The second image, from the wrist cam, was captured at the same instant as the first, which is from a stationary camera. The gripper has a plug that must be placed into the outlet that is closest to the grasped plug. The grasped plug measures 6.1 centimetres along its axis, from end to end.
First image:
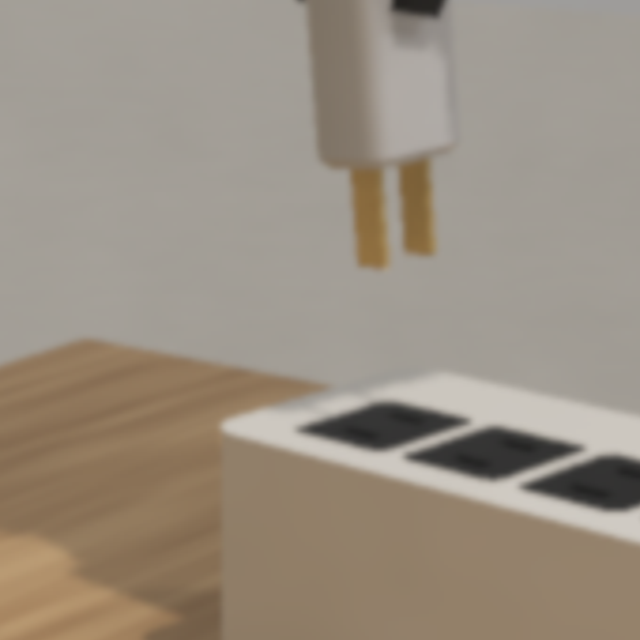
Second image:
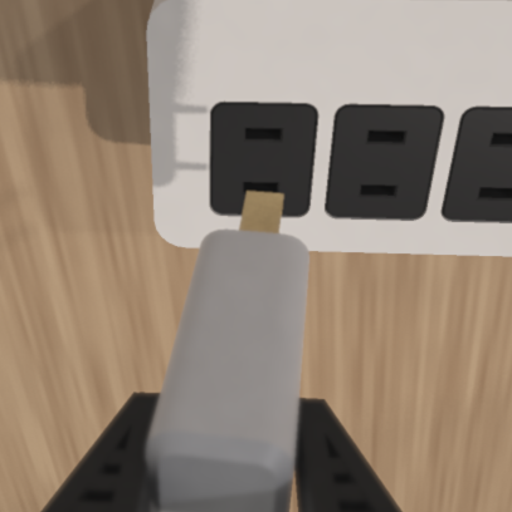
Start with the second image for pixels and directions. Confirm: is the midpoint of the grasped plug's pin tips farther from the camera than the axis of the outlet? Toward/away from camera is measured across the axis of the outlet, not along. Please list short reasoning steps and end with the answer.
The second image: tip at (263,225), outlet at (261,162)
The first image: tip at (397,261), outlet at (383,425)
Let g be the gap along the axis, d the offset away from the second image's camera, and s the offset to the right in the second image
s ≈ 0.0 mm
In the second image it looks 11.2 mm out along the axis: 0.48 g + 0.88 d = 11.2
In the first image it looks 29.1 mm out along the axis: 0.96 g - 0.23 d - 0.17 s = 29.1
Solving: g = 29.5 mm, d = -3.4 mm
=> no

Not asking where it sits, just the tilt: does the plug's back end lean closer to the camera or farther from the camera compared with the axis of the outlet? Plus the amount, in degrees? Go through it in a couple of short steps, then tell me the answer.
Tip at (263,225)
50 mm back along its center line: (228,442)
If it were straight, that would be at (269,443)
The difference has a component of 0.5 px farther from the camera
At about 5.38 px/mm, that's 0.5 / 5.38 = 0.1 mm
Its back end leans asin(0.1 / 50) = 0° that way
=> 0 degrees
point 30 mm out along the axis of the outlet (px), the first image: (385,262)
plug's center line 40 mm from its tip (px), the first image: (381,33)
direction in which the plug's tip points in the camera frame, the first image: [0.11, 0.96, 0.25]
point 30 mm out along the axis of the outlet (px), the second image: (264,243)
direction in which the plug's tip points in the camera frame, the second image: [0.16, -0.58, 0.80]
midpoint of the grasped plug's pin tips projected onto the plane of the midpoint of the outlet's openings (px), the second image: (261,147)
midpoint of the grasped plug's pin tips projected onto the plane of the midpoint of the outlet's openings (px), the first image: (394,420)

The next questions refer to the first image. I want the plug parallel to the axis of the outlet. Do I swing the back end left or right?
right

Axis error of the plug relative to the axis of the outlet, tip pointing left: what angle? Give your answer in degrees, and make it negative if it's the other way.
-5
